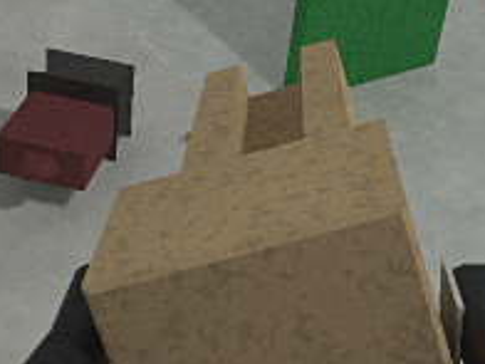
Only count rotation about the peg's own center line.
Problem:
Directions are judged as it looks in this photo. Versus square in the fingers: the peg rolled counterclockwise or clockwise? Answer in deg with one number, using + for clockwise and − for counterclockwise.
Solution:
-16

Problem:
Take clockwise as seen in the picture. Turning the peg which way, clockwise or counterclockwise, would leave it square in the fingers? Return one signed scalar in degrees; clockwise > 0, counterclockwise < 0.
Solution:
+16

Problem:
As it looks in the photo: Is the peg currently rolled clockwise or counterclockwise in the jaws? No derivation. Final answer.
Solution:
Counterclockwise
